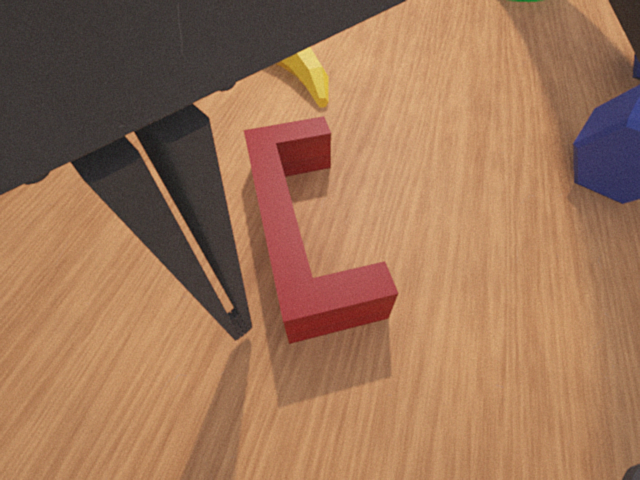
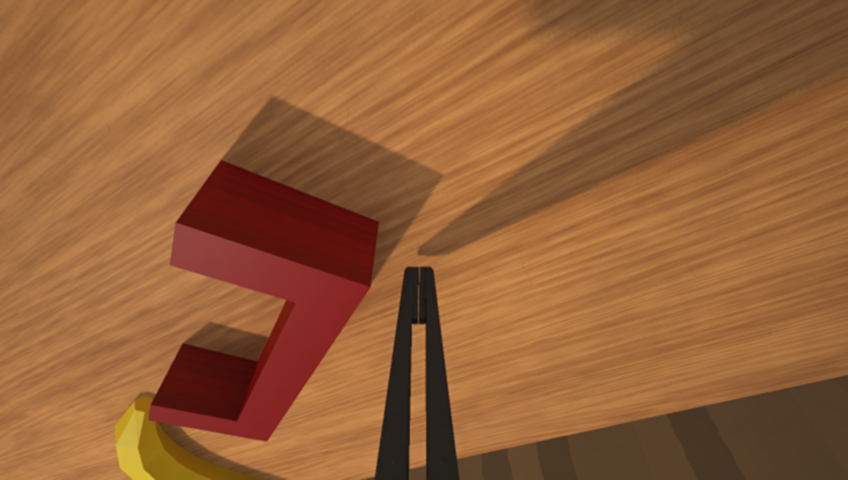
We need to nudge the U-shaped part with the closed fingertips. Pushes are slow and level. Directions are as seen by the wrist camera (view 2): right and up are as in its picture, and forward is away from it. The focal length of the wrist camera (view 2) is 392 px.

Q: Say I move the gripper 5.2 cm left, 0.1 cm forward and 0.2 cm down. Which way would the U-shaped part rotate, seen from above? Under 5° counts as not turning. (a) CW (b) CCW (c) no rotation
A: b

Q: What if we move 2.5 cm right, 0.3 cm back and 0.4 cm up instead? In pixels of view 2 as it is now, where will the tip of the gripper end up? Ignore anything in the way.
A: (489, 259)
